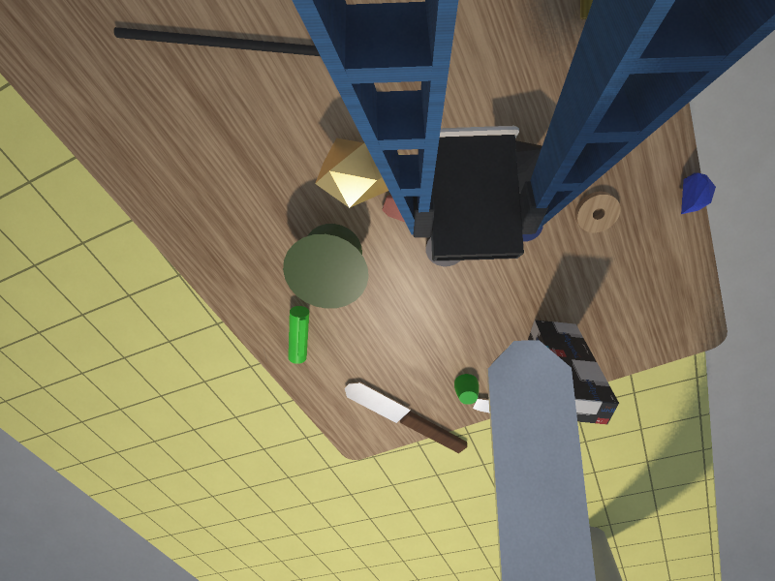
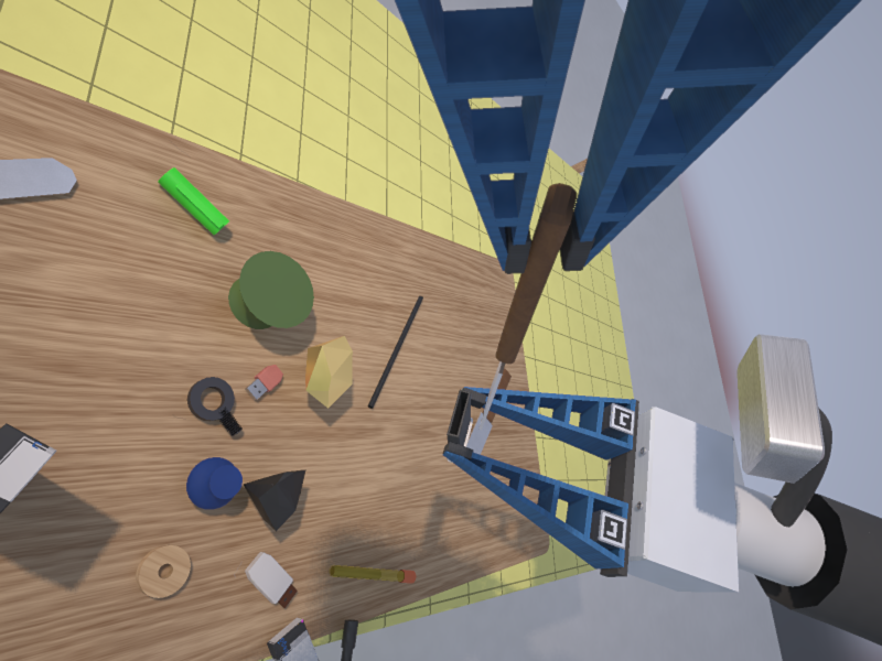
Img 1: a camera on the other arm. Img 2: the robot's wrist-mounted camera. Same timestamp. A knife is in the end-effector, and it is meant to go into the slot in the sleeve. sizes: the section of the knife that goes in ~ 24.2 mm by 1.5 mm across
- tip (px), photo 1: [526, 340]
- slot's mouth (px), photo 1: [477, 257]
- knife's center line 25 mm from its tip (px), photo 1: [534, 429]
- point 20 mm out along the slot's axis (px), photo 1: [480, 316]
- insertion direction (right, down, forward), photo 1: [-0.03, -0.99, 0.14]
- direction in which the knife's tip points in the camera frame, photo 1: [-0.01, -0.97, 0.25]
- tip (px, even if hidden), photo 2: [484, 414]
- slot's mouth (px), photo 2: [459, 412]
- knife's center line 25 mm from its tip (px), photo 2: [491, 394]
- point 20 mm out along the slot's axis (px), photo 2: [458, 398]
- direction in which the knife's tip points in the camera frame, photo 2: [-0.06, 0.53, 0.84]
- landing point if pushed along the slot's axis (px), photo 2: [482, 434]
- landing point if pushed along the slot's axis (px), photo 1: [519, 245]
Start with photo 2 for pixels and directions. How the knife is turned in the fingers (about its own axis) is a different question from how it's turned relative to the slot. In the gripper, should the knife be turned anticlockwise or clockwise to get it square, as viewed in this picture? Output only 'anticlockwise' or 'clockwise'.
anticlockwise
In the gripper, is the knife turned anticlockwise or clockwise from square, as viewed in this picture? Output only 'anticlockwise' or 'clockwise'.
clockwise
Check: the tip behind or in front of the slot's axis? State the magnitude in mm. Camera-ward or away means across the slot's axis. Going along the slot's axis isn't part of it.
13.0 mm in front
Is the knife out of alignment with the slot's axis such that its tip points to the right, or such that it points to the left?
left
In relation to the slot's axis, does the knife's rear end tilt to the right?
yes
